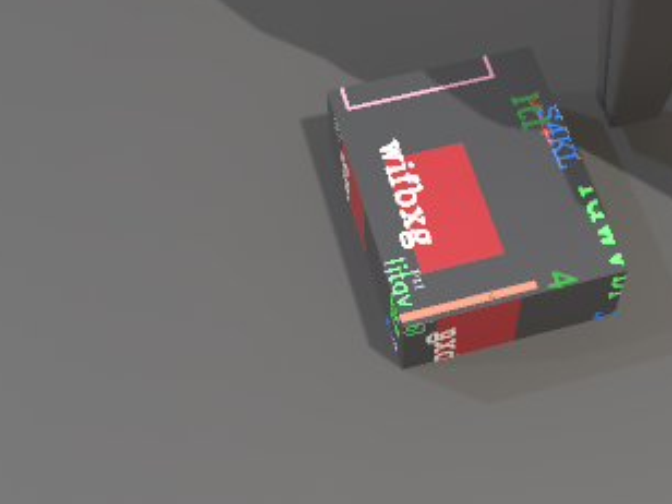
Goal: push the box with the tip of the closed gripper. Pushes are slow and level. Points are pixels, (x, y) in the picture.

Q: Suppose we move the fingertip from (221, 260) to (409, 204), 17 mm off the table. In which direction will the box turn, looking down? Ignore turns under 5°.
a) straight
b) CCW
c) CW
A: a

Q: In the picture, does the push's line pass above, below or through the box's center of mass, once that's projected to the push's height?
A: Through it

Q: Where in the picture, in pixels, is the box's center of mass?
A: (468, 201)

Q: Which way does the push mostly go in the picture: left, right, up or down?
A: right
